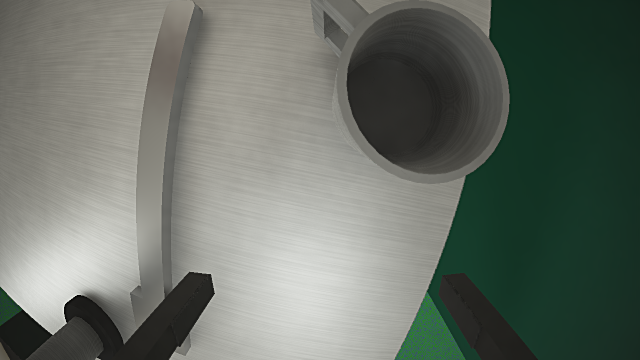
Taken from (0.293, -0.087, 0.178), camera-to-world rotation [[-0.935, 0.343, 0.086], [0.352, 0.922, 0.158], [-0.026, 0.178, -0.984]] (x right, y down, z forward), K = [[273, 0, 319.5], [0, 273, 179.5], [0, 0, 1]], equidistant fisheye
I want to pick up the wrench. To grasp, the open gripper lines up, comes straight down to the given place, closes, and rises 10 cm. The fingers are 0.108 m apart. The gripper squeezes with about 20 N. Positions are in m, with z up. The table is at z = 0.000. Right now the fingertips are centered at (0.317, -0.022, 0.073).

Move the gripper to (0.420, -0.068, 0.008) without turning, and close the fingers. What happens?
It's held firmly, and lifts cleanly.

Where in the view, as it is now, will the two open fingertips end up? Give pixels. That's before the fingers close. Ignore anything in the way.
(123, 217) and (241, 225)
